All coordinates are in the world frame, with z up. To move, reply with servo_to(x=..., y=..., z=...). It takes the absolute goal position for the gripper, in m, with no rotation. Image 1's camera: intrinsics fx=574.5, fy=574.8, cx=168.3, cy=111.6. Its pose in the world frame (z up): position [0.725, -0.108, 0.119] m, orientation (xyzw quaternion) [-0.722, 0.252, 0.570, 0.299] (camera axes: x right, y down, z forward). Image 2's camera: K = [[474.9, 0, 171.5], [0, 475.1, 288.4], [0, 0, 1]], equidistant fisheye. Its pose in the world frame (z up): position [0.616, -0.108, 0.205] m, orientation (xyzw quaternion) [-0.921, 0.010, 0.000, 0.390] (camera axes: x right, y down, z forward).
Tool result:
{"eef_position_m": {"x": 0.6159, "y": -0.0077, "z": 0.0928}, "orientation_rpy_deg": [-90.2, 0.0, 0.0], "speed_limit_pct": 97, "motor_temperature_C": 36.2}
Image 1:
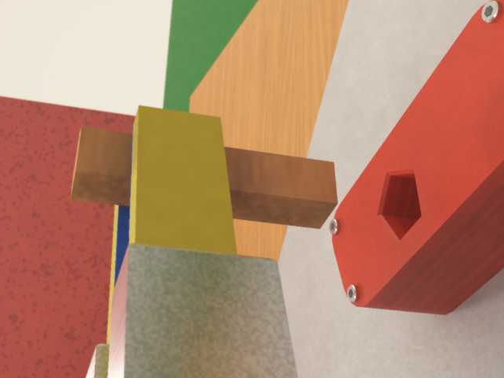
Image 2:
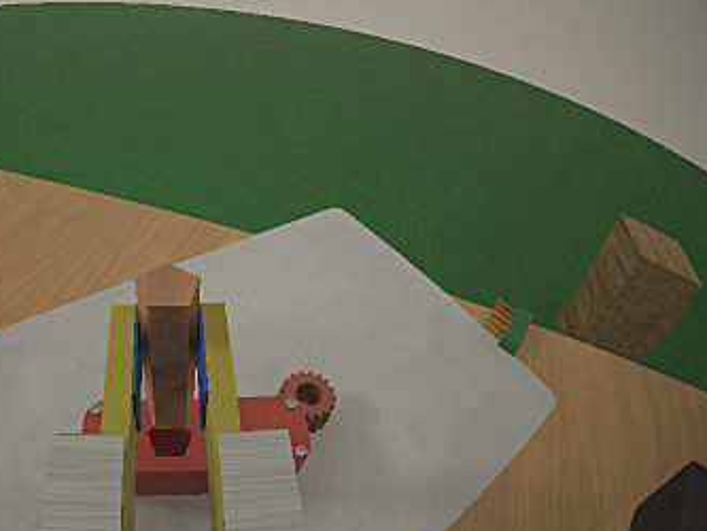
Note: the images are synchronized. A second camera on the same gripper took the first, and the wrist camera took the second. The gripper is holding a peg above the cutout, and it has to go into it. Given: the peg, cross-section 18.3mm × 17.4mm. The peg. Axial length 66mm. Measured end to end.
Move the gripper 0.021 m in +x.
servo_to(x=0.6369, y=-0.0077, z=0.0928)
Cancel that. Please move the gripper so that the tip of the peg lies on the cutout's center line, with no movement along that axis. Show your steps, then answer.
Now at {"x": 0.6159, "y": -0.0077, "z": 0.0928}
Move by {"x": -0.0001, "y": -0.0001, "z": 0.0000}
x: 0.6159 - 0.0001 = 0.6158
y: -0.0077 - 0.0001 = -0.0078
z: 0.0928 + 0.0000 = 0.0928
Answer: servo_to(x=0.6158, y=-0.0078, z=0.0928)
